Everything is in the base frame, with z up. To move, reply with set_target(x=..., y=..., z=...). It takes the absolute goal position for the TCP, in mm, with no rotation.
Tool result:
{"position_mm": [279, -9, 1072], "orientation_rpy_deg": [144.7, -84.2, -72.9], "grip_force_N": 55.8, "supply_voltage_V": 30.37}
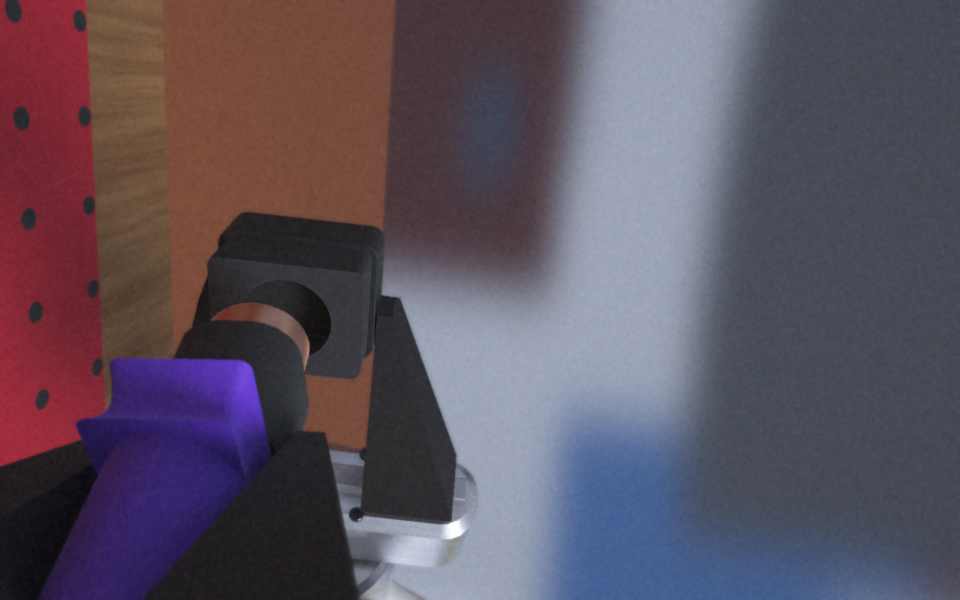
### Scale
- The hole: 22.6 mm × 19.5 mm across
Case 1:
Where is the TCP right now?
[279, -9, 1072]
